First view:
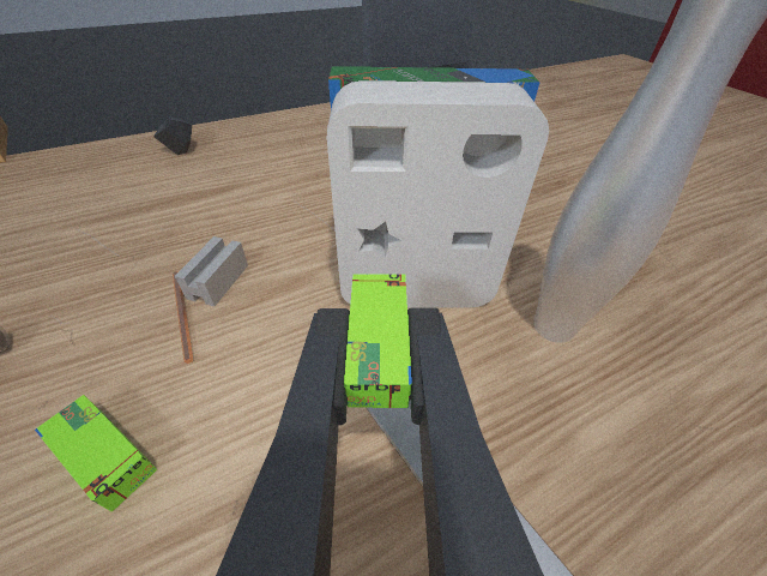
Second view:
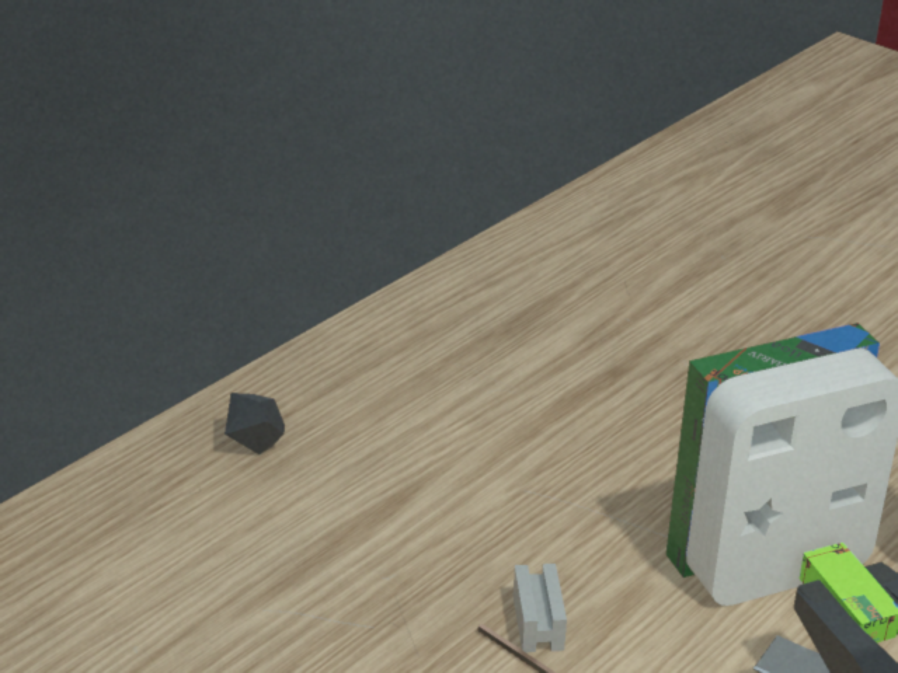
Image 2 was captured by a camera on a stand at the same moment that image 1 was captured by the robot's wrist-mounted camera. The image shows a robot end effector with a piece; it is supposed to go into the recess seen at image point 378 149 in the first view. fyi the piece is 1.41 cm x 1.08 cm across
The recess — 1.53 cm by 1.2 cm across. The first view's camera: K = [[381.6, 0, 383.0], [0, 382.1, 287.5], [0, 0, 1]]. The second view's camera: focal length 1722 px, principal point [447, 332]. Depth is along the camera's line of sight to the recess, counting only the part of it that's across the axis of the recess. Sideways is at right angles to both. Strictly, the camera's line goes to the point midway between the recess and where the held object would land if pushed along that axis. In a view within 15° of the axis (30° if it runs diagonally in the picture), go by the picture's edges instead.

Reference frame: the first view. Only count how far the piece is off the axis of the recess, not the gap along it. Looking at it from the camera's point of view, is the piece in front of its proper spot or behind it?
behind
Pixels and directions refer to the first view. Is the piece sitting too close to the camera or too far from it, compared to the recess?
Too far
